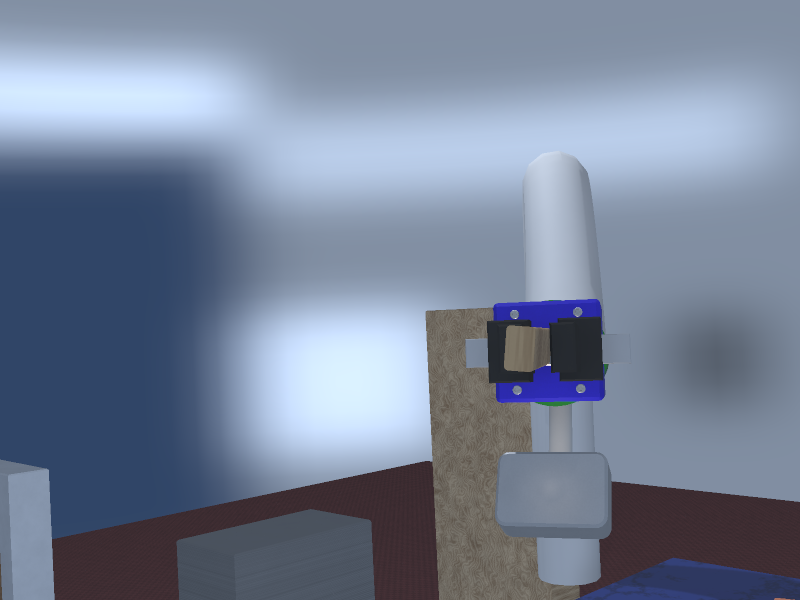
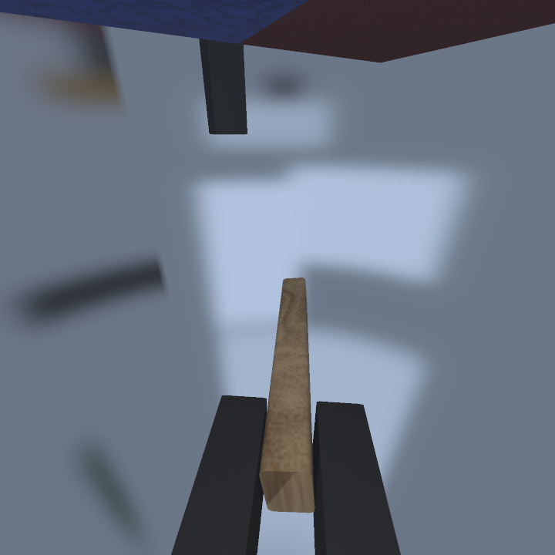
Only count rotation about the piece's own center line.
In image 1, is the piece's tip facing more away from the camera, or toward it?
toward

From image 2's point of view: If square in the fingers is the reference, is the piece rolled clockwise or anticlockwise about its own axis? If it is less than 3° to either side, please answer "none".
anticlockwise
